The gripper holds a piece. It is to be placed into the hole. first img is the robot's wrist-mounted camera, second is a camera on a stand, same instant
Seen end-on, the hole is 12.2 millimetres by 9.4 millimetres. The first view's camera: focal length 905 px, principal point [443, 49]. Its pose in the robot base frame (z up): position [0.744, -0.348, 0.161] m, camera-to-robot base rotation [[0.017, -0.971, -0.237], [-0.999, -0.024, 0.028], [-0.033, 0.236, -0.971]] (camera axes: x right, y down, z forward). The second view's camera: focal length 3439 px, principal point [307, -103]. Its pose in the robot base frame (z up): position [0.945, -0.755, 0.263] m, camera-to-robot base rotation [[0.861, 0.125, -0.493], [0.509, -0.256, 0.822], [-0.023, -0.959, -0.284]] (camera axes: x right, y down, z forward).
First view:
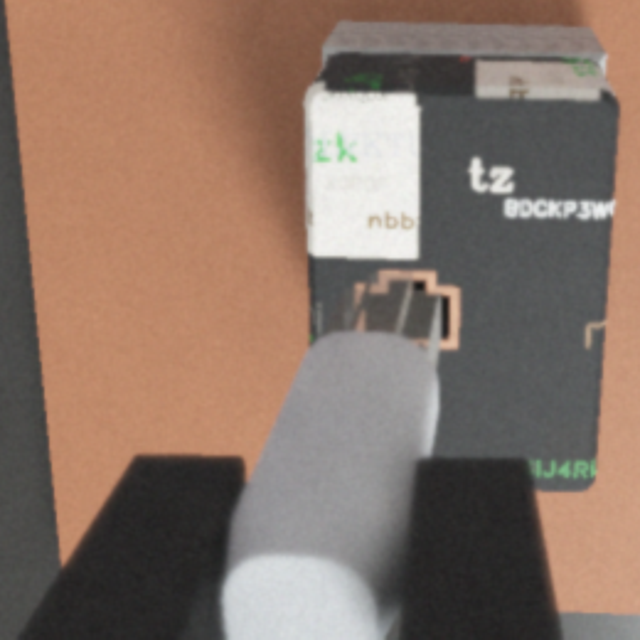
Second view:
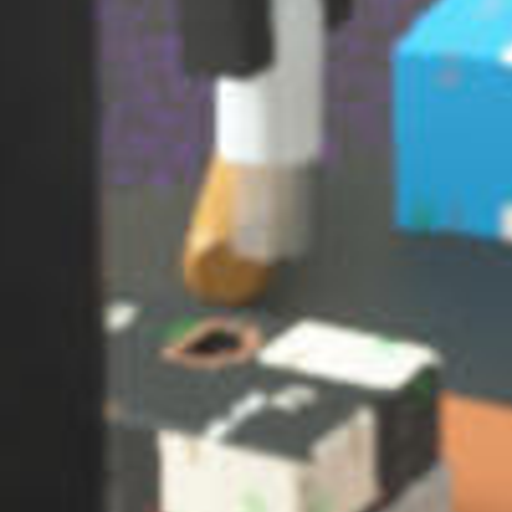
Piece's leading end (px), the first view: [392, 313]
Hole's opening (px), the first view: [407, 316]
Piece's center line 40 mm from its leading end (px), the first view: [311, 581]
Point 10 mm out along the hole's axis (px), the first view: [401, 356]
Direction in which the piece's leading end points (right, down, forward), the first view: [0.10, -0.24, 0.97]
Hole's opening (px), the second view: [212, 343]
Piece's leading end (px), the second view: [269, 248]
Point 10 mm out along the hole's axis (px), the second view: [210, 284]
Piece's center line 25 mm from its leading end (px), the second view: [271, 90]
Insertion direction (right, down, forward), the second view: [0.02, 0.96, 0.28]
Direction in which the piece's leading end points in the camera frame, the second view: [-0.01, 0.97, 0.23]
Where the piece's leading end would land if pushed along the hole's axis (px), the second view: [272, 355]
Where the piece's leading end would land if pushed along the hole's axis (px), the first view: [403, 247]
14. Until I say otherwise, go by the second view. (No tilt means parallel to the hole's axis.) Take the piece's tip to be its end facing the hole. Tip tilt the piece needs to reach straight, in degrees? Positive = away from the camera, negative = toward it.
+3°
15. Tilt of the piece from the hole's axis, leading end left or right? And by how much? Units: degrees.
Left, 2°
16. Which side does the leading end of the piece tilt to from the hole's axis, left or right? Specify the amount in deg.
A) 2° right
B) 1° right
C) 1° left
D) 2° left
D
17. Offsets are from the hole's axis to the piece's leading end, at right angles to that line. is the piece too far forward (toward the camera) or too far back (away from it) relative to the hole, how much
too far forward, 5.2 mm
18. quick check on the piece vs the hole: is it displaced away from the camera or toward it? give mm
toward the camera, 5.2 mm
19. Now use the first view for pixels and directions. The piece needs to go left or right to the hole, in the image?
Right
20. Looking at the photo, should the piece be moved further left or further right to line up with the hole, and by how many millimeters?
Further right, 2.0 mm
